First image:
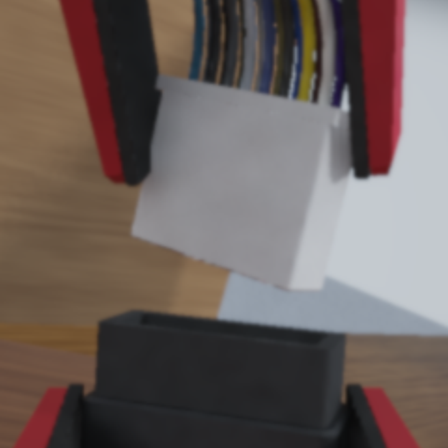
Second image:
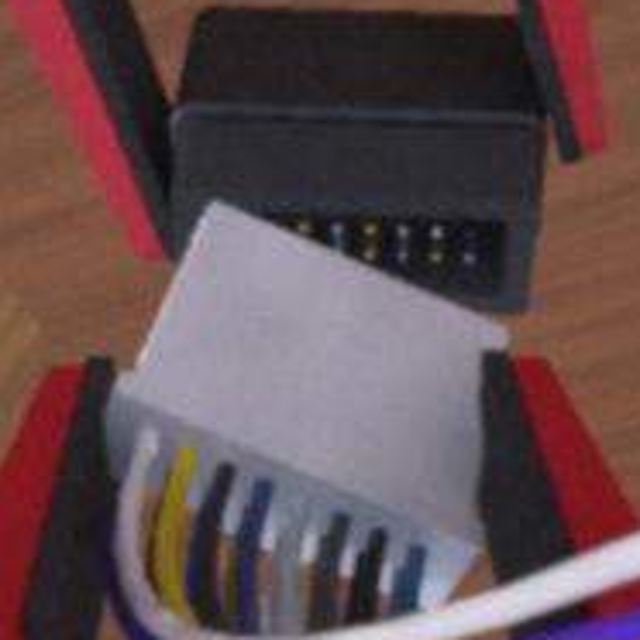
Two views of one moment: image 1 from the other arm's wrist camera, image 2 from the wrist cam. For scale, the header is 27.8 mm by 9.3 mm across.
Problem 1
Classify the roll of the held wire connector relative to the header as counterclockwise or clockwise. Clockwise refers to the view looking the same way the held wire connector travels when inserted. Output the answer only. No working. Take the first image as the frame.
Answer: Clockwise

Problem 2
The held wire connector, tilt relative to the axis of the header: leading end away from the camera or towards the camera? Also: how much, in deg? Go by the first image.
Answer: Away, 2.9 degrees

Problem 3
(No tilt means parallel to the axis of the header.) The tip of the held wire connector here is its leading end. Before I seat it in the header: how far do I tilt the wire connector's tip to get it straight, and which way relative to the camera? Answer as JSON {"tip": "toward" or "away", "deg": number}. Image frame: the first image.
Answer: {"tip": "toward", "deg": 2.9}

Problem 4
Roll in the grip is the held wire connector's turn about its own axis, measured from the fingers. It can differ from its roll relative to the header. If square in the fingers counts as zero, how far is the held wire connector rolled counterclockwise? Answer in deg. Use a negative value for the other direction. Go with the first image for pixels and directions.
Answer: -19.8

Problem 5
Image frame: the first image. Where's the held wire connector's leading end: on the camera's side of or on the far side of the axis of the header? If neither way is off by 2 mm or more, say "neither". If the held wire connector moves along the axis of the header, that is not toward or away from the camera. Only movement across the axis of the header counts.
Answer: Camera's side

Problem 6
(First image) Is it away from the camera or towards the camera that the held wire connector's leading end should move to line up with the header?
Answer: Away

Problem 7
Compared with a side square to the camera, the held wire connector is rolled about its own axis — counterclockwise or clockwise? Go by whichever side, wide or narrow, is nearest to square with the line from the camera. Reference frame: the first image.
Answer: Clockwise

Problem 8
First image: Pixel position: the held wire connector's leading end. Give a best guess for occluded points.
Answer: (222, 262)

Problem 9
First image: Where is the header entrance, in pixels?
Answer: (223, 327)

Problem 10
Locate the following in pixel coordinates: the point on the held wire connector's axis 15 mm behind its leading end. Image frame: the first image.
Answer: (247, 152)

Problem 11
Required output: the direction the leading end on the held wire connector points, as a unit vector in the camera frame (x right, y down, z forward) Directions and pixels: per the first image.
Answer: [-0.22, 0.97, 0.11]

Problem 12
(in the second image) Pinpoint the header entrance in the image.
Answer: (352, 253)

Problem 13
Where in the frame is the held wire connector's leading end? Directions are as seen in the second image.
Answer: (345, 294)

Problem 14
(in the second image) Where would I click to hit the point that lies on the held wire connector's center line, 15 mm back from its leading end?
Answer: (302, 427)

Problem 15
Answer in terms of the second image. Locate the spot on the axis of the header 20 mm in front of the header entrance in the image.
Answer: (342, 421)

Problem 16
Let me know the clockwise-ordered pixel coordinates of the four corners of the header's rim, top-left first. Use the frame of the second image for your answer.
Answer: (196, 208), (511, 219), (504, 296), (201, 285)

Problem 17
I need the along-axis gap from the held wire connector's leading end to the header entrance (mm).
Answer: 9.4 mm

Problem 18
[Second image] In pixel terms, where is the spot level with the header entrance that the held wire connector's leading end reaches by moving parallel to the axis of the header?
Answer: (350, 221)

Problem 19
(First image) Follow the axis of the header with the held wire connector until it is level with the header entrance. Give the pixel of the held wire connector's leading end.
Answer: (217, 332)
